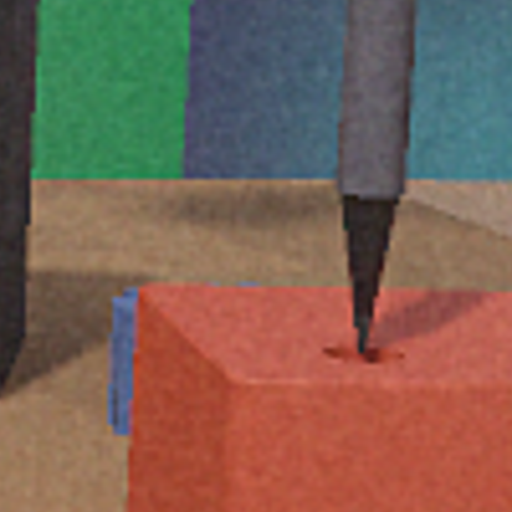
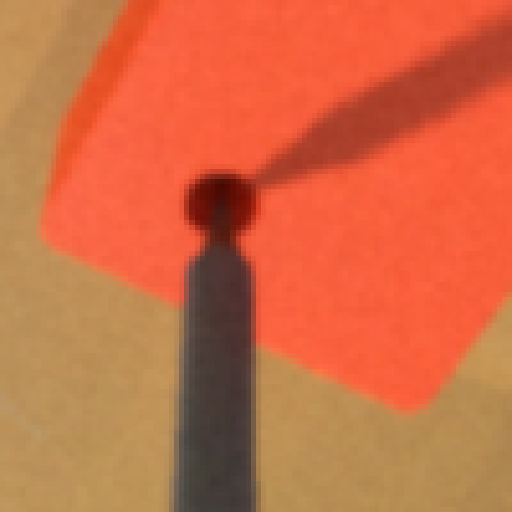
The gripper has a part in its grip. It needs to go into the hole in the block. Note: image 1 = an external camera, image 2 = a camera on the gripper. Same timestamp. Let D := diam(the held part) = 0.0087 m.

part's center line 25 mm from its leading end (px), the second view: [219, 296]
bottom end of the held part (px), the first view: [360, 352]
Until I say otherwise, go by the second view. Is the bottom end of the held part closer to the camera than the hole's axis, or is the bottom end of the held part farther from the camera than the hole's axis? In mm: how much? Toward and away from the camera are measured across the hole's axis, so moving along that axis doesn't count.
0.5 mm closer
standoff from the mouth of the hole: 0.2 mm
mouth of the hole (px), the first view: [363, 354]
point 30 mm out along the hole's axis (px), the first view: [378, 113]
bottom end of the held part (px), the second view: [221, 202]
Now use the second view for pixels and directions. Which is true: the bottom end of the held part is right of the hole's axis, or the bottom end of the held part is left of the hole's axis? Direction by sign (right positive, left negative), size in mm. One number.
0.0
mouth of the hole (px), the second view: [222, 205]
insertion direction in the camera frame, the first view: [-0.07, 0.98, 0.17]
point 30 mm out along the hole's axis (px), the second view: [220, 320]
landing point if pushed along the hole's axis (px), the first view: [360, 353]
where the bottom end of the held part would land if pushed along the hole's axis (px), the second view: [221, 202]
